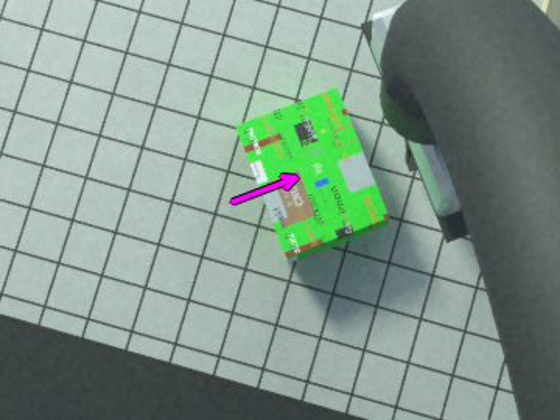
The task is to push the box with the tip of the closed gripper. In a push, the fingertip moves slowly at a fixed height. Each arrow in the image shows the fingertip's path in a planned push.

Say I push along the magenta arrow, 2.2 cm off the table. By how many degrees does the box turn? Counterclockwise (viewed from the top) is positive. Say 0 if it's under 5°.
0
